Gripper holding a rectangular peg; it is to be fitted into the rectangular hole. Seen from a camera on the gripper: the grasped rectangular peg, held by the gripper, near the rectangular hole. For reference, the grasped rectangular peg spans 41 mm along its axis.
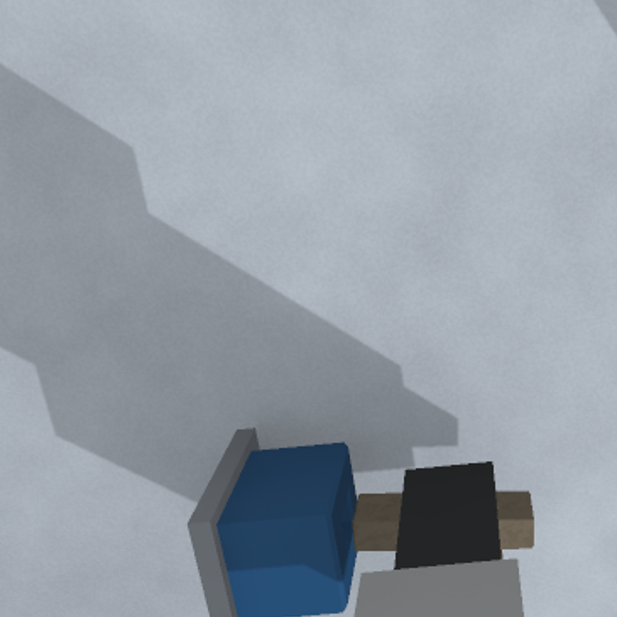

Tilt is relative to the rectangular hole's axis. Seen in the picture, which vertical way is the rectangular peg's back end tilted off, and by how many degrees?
Down, 4°
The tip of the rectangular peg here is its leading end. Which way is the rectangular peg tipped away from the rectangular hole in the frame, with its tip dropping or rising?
rising
